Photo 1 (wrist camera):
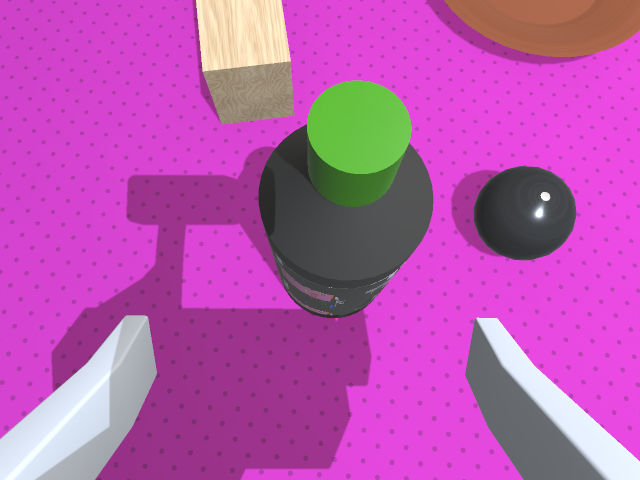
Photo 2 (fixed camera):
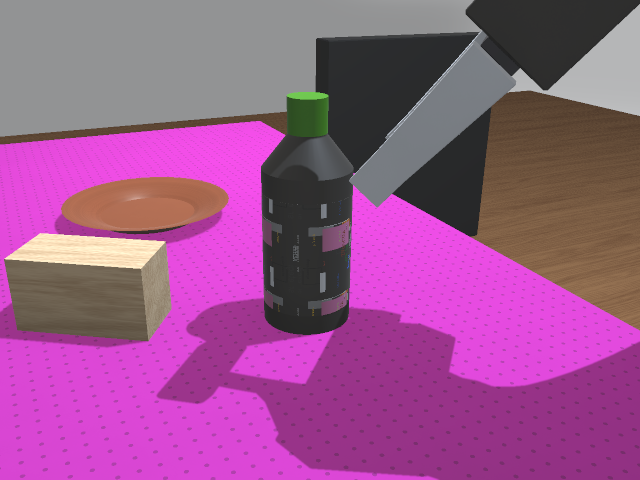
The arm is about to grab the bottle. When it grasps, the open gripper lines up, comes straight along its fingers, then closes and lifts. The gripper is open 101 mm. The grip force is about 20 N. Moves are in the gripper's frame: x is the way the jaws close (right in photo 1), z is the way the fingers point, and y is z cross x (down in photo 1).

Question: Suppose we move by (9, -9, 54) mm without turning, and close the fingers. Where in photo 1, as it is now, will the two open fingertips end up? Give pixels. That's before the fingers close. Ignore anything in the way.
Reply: (213, 248) and (456, 250)

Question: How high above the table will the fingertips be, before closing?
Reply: 89 mm

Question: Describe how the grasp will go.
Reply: It's held firmly, and lifts cleanly.
